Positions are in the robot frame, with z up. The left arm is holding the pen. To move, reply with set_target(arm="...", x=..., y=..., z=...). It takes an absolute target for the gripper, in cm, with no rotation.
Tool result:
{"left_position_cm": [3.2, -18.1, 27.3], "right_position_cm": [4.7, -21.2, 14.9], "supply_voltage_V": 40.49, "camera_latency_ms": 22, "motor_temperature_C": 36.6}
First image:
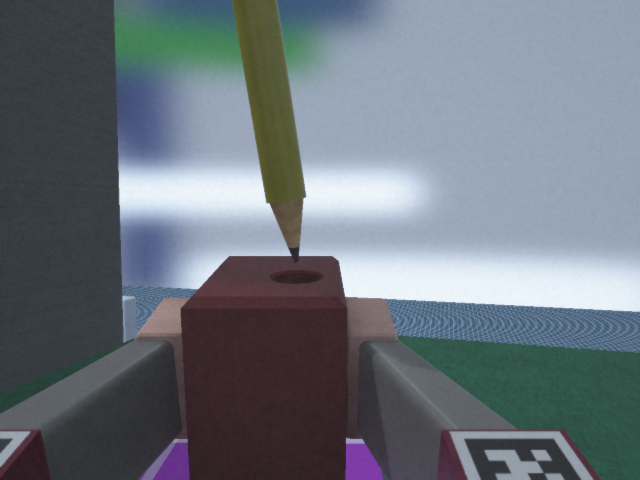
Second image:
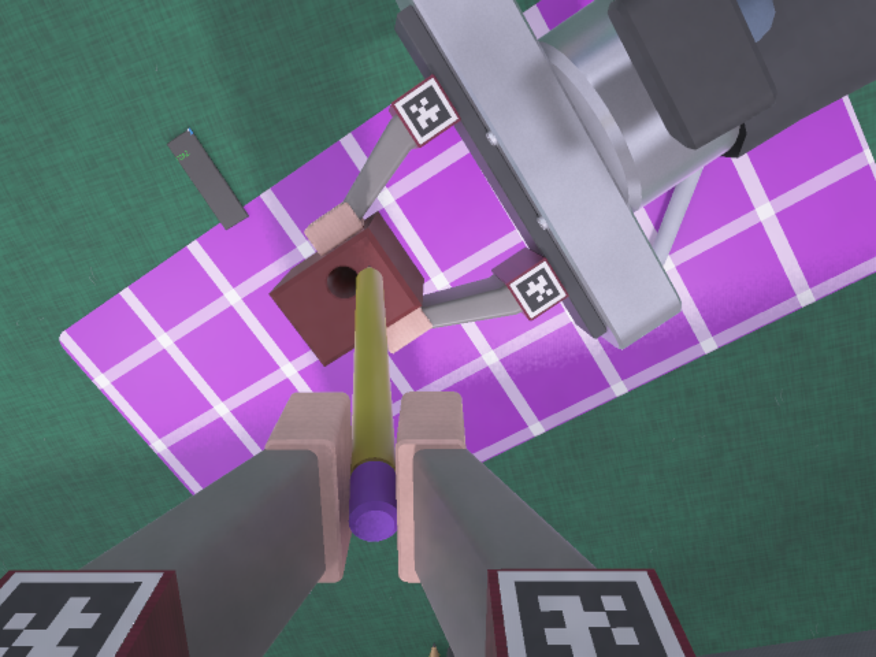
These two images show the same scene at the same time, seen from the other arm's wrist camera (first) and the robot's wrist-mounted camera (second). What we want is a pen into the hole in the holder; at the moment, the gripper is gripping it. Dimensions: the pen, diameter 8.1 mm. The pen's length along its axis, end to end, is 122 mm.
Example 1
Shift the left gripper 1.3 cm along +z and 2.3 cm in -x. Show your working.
Now at [3.2, -18.1, 27.3]
Move by [-2.3, 0.0, 1.3]
x: 3.2 - 2.3 = 0.9
y: -18.1 + 0.0 = -18.1
z: 27.3 + 1.3 = 28.6
So: set_target(arm="left", x=0.9, y=-18.1, z=28.6)

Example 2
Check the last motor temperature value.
36.6 C
